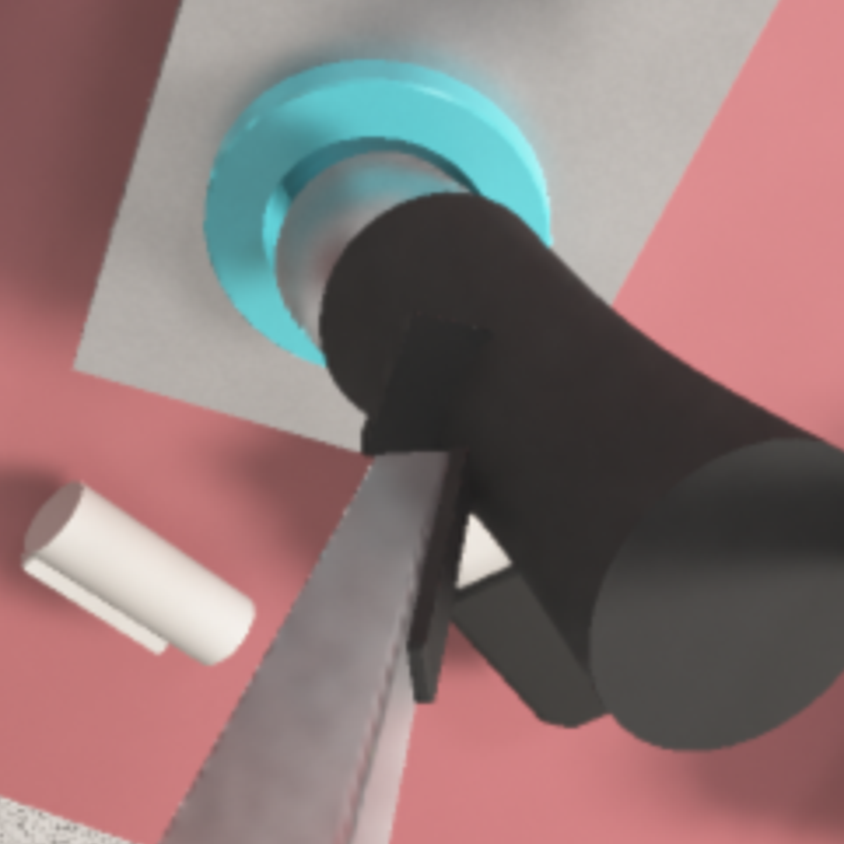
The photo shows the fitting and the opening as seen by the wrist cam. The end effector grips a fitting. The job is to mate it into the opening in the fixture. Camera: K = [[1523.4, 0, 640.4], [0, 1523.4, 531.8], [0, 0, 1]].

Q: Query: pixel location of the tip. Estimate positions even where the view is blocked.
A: (375, 254)
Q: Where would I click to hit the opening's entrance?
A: (380, 240)
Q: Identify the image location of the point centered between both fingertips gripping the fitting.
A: (661, 460)
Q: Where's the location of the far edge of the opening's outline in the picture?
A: (377, 334)
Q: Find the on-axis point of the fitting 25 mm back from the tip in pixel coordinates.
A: (461, 334)
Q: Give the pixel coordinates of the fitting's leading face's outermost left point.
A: (276, 259)
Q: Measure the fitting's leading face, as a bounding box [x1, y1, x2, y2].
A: [277, 154, 468, 347]
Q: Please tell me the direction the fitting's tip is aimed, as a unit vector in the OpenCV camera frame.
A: [-0.47, -0.45, 0.76]
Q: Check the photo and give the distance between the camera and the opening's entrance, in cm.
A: 18.3 cm
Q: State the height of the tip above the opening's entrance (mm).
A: 9.2
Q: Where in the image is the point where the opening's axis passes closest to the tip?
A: (379, 284)
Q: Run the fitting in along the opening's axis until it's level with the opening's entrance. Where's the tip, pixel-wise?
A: (376, 210)
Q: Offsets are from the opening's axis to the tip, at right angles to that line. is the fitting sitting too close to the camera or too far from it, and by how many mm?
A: too close to the camera, 3.9 mm
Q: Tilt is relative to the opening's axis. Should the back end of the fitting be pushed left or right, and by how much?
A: Left, 20°
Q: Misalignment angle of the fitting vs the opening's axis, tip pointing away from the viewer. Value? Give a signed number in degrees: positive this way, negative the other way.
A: 14
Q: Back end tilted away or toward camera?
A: toward
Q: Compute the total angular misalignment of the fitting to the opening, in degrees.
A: 24
